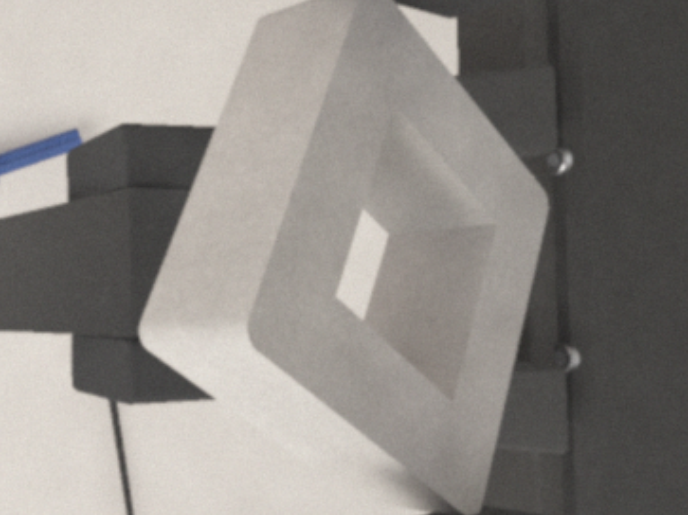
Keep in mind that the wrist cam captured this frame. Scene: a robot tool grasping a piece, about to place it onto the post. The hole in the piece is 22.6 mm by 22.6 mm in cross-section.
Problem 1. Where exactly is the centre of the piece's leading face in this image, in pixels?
(313, 265)
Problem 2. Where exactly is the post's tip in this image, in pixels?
(193, 262)
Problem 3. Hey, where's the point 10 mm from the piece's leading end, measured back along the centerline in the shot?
(391, 258)
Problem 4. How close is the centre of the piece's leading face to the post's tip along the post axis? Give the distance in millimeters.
29 mm
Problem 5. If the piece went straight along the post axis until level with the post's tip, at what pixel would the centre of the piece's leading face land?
(174, 274)
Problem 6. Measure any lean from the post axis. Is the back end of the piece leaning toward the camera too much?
No
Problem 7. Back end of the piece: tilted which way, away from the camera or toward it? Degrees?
Away from the camera, 11°
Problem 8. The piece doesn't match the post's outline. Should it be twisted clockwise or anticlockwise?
anticlockwise
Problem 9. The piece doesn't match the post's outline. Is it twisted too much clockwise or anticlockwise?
clockwise
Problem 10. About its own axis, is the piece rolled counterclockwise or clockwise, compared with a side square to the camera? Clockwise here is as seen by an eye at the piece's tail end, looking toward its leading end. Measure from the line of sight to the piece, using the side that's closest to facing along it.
clockwise
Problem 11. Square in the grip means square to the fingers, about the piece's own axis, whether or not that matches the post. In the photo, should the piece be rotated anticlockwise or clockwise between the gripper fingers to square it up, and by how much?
It should be rotated 31° anticlockwise between the fingers.
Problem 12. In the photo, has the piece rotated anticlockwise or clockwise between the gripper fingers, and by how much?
It has rotated 31° clockwise between the fingers.
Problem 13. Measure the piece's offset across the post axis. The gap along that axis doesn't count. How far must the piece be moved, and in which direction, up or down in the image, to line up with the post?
2 mm up
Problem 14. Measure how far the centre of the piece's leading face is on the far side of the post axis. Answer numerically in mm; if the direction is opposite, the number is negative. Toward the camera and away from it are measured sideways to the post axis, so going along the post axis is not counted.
-3
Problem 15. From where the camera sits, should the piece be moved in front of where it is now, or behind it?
behind
